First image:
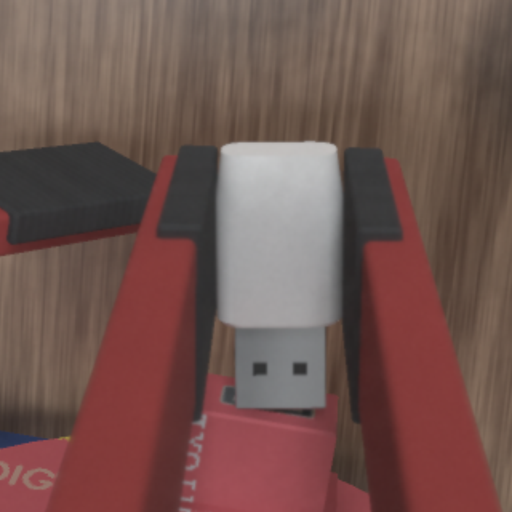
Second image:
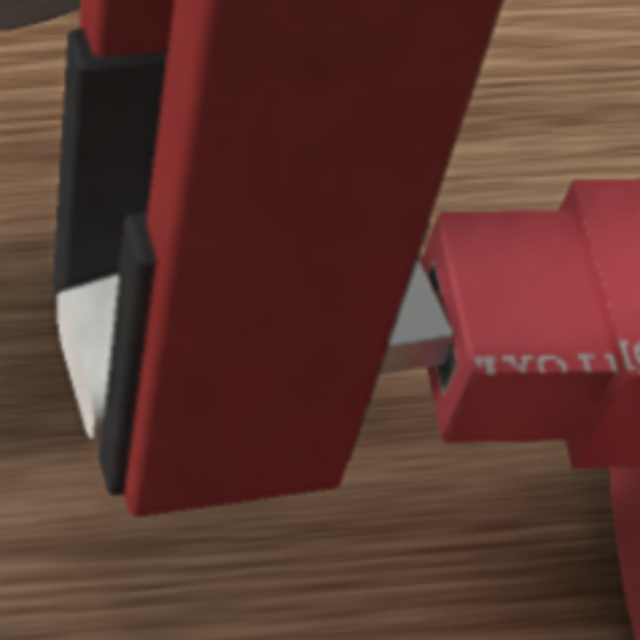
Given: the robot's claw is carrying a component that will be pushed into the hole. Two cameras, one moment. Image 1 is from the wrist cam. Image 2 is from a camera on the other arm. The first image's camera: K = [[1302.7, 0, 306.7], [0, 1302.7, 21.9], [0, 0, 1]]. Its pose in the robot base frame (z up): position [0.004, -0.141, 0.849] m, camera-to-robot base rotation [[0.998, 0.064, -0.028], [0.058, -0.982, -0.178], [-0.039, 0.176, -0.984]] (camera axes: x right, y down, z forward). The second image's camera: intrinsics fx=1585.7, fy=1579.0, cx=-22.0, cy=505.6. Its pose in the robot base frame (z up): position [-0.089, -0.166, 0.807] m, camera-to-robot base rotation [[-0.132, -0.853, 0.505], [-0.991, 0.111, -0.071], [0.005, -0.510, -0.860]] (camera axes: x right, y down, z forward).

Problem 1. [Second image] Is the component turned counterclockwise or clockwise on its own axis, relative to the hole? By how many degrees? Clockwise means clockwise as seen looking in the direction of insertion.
counterclockwise, 3°

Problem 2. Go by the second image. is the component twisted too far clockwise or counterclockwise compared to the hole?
counterclockwise

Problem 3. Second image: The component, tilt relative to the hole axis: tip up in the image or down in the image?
up

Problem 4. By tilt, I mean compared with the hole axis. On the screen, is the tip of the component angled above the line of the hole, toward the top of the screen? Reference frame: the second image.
Yes

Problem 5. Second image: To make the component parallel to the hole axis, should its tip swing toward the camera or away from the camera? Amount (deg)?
toward, 4°
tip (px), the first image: (280, 402)
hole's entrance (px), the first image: (268, 401)
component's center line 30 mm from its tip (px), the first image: (279, 185)
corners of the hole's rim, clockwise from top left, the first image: (225, 386), (313, 401), (312, 417), (222, 402)
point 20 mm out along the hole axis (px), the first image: (291, 263)
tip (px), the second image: (428, 302)
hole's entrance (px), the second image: (438, 327)
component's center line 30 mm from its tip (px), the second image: (125, 356)
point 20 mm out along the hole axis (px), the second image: (232, 331)
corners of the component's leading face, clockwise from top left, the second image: (412, 241), (456, 334), (446, 364), (403, 272)
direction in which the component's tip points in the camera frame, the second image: [0.98, -0.18, 0.08]
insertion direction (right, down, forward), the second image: [1.00, -0.02, 0.02]
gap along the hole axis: 1 mm
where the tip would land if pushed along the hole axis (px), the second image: (441, 302)
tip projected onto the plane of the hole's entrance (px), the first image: (279, 410)

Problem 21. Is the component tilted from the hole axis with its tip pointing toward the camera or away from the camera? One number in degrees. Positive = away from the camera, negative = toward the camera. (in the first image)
-2
